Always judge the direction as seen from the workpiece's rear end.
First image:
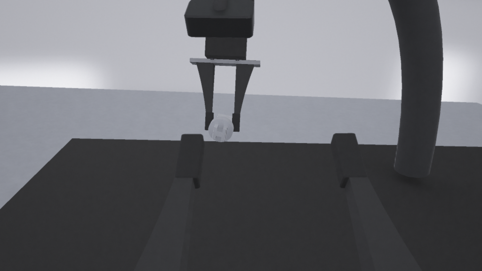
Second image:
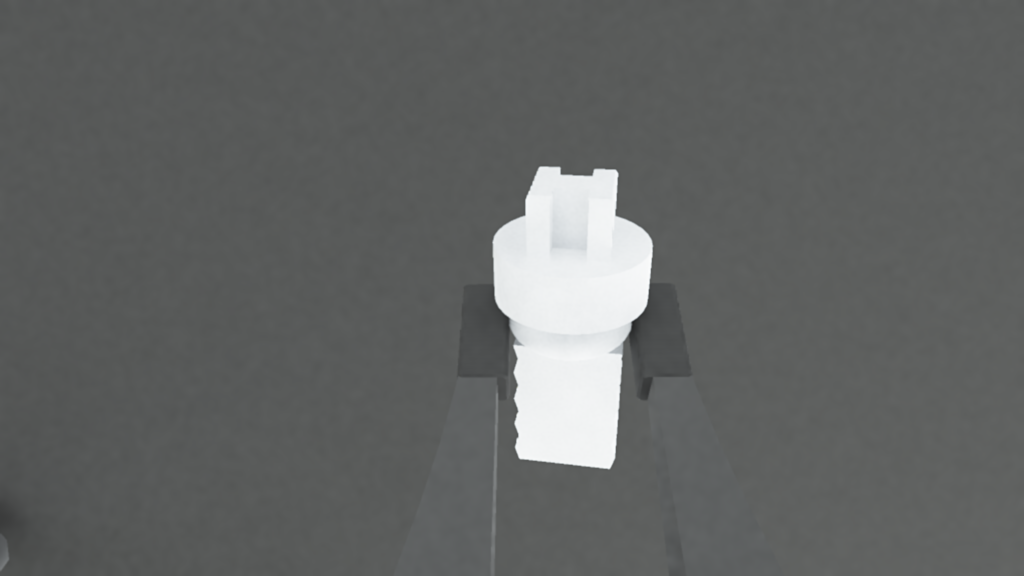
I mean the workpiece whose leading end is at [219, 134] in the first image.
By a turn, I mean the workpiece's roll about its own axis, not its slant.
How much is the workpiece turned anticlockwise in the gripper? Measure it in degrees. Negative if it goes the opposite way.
9.2

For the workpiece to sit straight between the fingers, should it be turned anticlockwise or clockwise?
Clockwise
